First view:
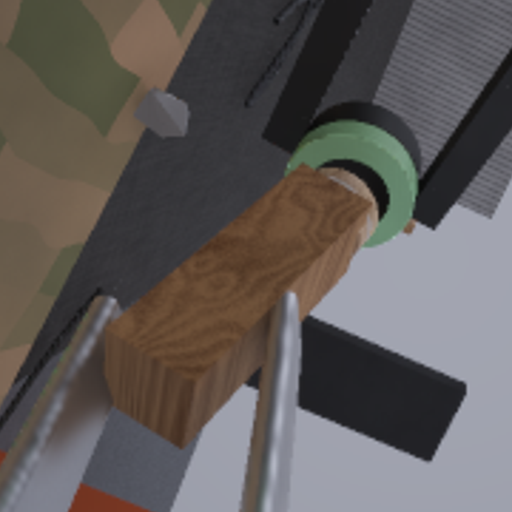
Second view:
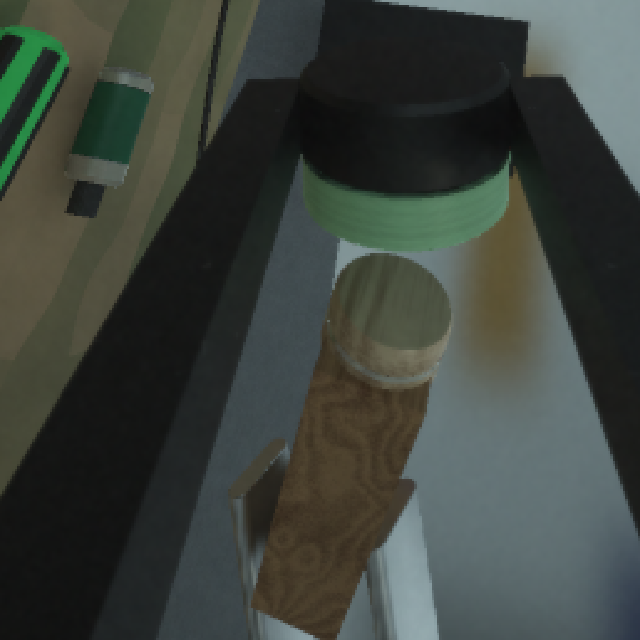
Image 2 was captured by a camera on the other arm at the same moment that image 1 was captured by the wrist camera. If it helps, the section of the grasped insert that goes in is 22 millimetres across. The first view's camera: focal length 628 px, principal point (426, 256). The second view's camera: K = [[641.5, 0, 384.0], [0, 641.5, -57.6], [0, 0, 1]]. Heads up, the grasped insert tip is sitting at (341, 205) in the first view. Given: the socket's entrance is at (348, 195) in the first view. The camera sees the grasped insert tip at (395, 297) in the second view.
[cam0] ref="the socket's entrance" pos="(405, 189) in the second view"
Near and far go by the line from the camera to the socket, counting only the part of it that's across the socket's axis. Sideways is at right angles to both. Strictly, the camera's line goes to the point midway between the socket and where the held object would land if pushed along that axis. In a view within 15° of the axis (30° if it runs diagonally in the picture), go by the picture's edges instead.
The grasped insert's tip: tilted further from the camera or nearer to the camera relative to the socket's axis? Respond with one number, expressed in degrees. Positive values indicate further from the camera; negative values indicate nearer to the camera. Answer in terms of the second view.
-7

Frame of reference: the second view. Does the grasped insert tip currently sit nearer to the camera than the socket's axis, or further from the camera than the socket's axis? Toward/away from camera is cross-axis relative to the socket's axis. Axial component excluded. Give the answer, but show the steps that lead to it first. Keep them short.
The second view: tip at (395, 297), socket at (405, 189)
The first view: tip at (341, 205), socket at (348, 195)
Let g be the gap along the axis, d the offset away from the second view's camera, and s the offset to the right in the second view
s ≈ -2.0 mm
In the second view it looks 18.0 mm out along the axis: 0.87 g - 0.5 d = 18.0
In the first view it looks 2.9 mm out along the axis: 0.55 g + 0.82 d + 0.13 s = 2.9
Solving: g = 16.5 mm, d = -7.2 mm
Final answer: nearer

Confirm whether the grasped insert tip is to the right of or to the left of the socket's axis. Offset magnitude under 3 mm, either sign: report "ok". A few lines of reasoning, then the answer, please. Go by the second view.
Tip at (395, 297), socket at (405, 189)
Gap along the axis ≈ 16.5 mm
Pushed straight in, it lands at (394, 212)
Its miss has a component of 11.3 px to the left
Scale that way ≈ 5.55 px/mm
Offset = 11.3 / 5.55 = 2.0 mm
Final answer: ok

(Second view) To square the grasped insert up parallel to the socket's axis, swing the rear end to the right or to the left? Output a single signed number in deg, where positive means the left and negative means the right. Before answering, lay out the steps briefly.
Tip at (395, 297)
50 mm back along its center line: (330, 494)
If it were straight, that would be at (398, 535)
The difference has a component of 68.5 px to the left
At about 5.13 px/mm, that's 68.5 / 5.13 = 13.4 mm
Its rear end leans asin(13.4 / 50) = 16° that way, so its tip points to the right
Final answer: -16
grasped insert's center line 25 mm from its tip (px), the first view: (288, 256)
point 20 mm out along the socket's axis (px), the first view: (333, 235)
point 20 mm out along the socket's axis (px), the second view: (406, 287)
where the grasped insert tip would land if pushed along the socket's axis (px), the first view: (353, 173)
